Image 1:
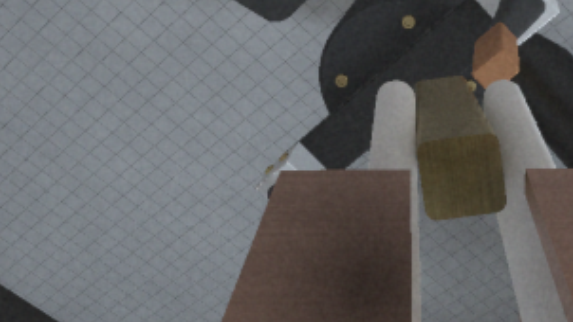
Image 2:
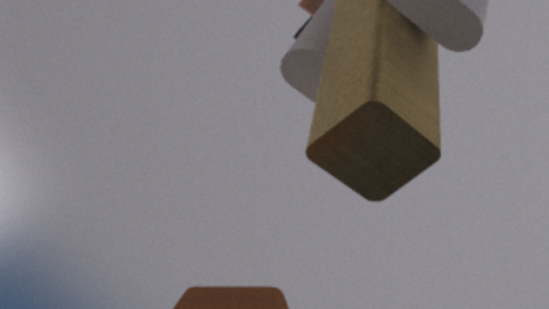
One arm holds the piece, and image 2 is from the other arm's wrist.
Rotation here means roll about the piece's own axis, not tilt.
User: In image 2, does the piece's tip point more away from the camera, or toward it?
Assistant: toward

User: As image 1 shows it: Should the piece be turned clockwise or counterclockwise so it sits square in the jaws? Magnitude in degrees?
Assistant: clockwise, 7.6 deg

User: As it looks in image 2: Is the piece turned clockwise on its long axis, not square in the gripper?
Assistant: yes

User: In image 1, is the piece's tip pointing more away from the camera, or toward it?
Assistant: away
